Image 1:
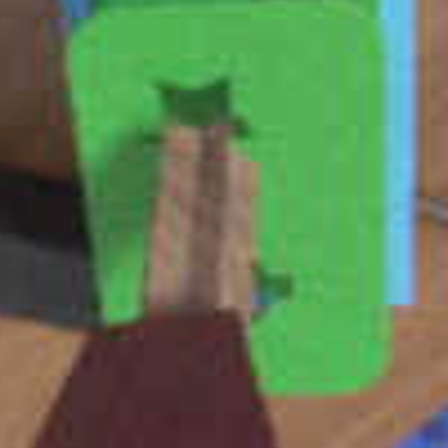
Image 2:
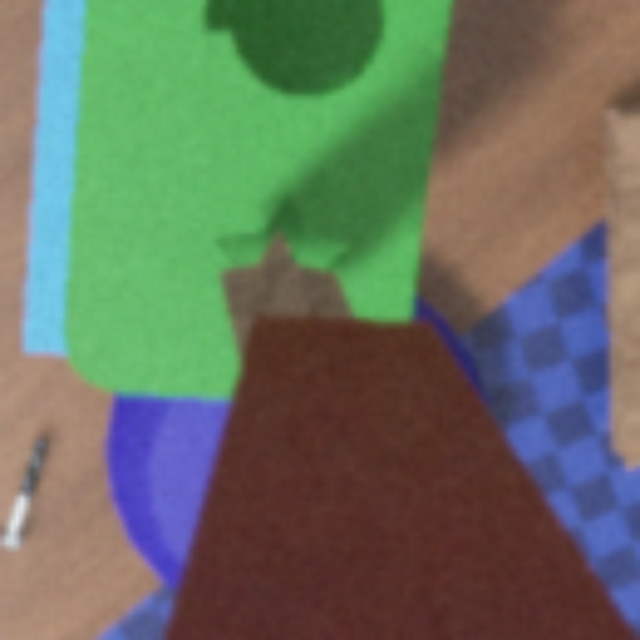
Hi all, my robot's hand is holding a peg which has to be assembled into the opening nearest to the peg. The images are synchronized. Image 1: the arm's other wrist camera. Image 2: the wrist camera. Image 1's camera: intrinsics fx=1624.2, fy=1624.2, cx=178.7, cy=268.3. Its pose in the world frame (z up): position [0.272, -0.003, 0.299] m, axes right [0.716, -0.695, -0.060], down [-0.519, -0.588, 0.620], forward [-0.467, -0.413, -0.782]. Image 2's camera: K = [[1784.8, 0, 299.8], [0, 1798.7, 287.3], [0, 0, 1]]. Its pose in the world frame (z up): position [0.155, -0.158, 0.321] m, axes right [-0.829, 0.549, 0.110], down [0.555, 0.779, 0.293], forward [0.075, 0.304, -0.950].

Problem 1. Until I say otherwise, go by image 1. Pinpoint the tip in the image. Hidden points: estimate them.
[204, 155]
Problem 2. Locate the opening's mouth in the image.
[196, 120]
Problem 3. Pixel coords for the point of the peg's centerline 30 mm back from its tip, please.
[192, 288]
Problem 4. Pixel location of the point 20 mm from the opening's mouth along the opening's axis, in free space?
[188, 200]
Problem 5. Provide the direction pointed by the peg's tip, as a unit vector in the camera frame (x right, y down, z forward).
[0.06, -0.62, 0.78]
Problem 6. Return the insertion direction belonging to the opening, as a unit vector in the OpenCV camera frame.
[0.06, -0.62, 0.78]
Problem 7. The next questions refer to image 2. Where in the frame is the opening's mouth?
[282, 265]
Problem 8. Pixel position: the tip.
[276, 290]
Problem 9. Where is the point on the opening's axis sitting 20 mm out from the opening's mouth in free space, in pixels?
[299, 312]
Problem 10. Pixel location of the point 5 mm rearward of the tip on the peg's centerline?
[280, 302]
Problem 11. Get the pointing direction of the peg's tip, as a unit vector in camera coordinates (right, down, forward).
[-0.11, -0.29, 0.95]
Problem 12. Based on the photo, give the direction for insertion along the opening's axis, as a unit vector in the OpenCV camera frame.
[-0.11, -0.29, 0.95]
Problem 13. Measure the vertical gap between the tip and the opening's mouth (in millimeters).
9.9 mm
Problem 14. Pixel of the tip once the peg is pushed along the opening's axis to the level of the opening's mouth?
[269, 267]
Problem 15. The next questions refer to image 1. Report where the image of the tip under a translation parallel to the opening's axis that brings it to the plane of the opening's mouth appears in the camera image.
[207, 117]
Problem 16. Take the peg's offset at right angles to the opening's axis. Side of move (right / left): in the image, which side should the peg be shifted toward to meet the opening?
Left
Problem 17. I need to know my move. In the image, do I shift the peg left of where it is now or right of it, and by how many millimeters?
Left of it, 1.6 mm
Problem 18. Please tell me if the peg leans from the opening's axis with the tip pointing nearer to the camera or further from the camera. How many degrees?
0 deg
